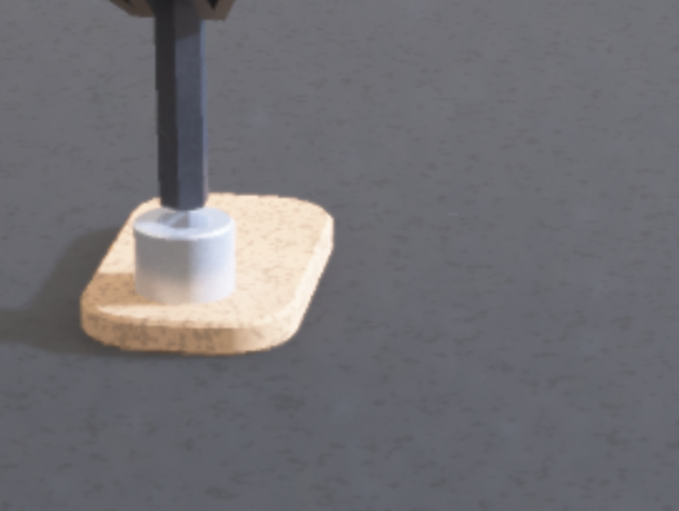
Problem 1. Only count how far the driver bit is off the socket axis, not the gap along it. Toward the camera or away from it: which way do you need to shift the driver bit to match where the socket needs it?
Toward

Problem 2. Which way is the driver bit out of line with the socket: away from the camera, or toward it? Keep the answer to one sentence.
It is out of line away from the camera.

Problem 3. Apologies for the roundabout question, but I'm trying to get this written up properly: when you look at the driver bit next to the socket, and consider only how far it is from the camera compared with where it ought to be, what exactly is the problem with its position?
It's too far from the camera
